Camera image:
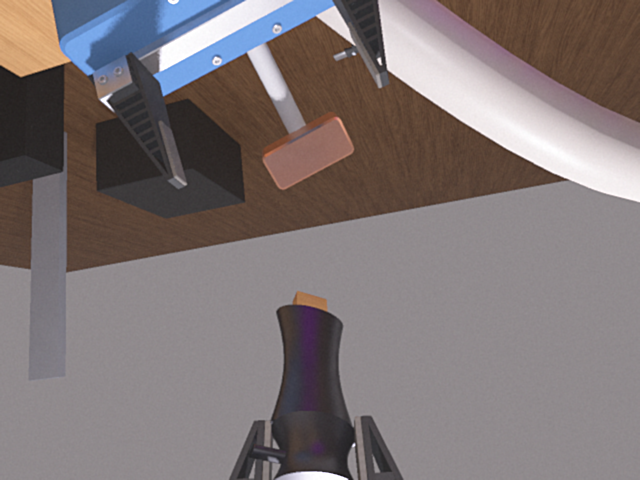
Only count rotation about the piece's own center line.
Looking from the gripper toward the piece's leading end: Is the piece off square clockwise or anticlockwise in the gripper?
clockwise
